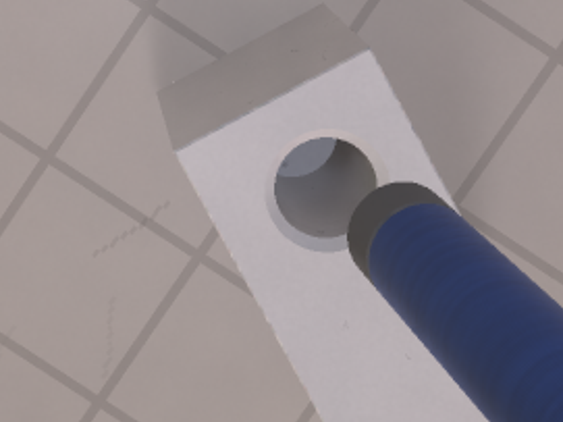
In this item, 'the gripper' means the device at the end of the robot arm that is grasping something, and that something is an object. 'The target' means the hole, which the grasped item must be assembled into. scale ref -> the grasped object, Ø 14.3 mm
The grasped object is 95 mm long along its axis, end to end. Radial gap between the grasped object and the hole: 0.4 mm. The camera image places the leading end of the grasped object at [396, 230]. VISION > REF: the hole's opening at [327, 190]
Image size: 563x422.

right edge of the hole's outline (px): [379, 191]
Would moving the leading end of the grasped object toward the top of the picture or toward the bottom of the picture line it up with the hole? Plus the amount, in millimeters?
down, 0.1 mm
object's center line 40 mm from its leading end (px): [526, 363]
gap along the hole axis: 19.5 mm
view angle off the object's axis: 29°
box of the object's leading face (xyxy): [352, 186, 441, 274]
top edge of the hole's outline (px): [328, 140]
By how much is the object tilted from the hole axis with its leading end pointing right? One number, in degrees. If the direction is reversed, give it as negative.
-8
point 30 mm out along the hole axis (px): [367, 255]
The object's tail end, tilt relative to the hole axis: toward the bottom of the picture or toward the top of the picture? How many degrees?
down, 4°
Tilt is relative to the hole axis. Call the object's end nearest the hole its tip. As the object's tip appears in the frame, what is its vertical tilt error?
Tip tilted up
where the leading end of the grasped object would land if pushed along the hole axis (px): [368, 190]
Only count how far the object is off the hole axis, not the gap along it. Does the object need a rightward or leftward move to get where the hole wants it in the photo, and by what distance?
Leftward, 5.9 mm
